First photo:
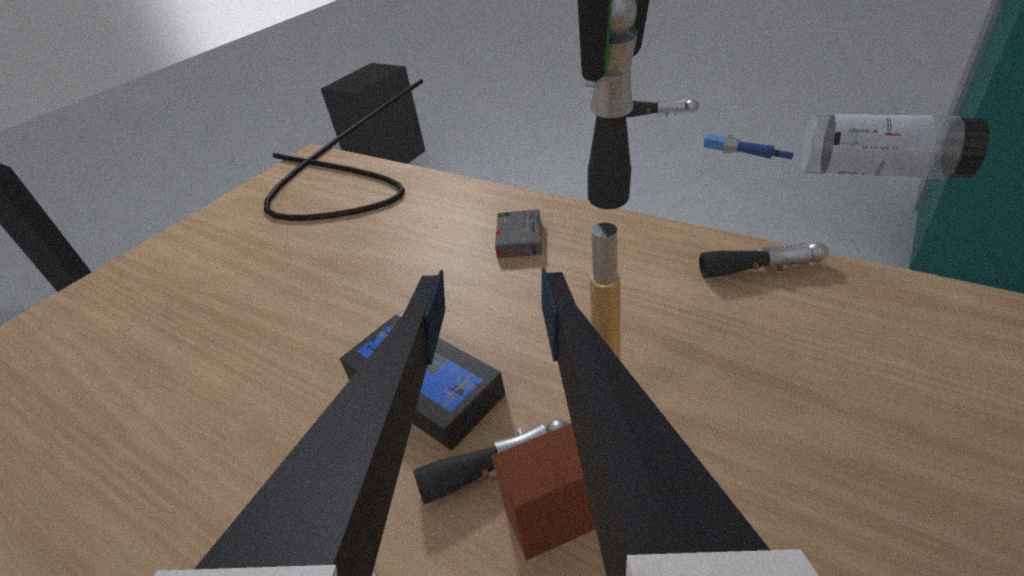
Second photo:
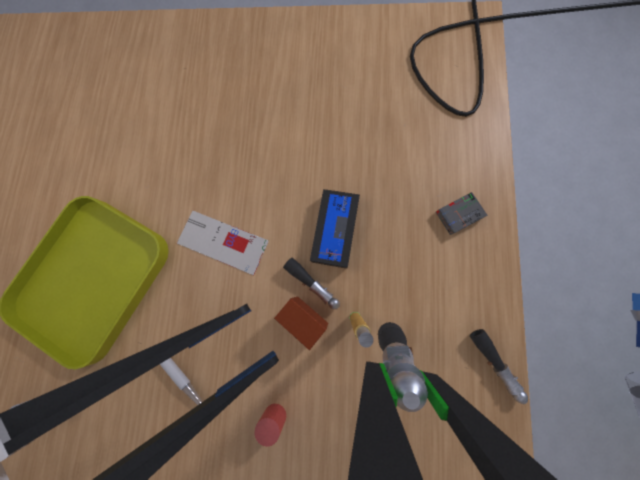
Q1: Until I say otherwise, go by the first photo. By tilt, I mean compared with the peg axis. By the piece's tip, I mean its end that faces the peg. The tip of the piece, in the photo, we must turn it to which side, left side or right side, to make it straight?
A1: right

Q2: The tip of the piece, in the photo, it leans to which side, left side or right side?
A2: left

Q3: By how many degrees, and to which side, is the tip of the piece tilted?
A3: 2° to the left

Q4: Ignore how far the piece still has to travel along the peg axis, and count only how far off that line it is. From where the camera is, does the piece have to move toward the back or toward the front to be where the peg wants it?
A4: front

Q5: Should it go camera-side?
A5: Yes.

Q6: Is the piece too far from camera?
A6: Yes

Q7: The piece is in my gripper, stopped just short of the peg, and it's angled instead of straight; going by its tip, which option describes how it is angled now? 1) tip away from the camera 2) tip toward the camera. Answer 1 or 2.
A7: 1

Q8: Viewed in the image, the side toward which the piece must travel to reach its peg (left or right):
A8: Left

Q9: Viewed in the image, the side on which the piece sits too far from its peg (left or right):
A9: Right

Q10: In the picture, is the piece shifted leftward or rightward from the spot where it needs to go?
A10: It's shifted rightward.
